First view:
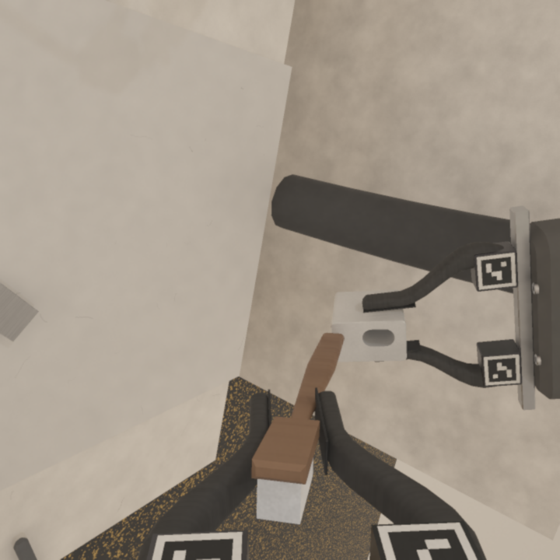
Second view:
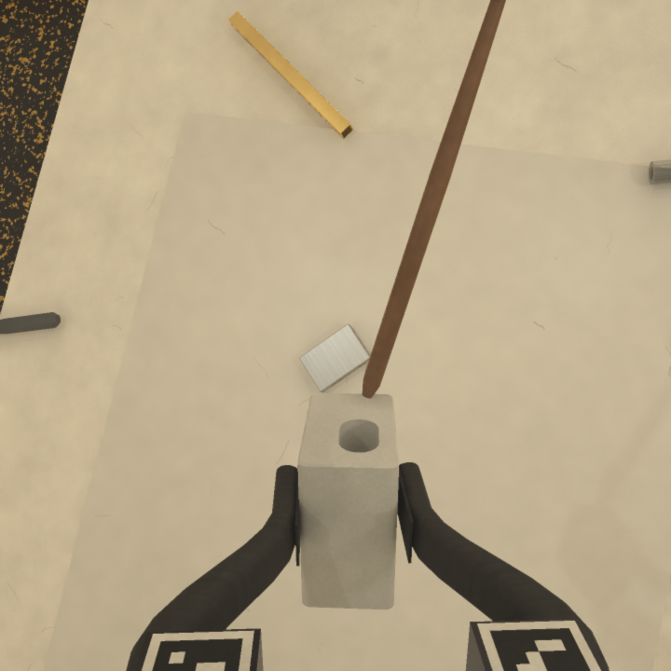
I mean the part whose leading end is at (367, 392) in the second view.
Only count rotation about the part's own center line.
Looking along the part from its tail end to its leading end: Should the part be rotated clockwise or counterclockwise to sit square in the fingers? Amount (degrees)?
Counterclockwise, 3 deg

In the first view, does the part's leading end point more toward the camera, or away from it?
Away
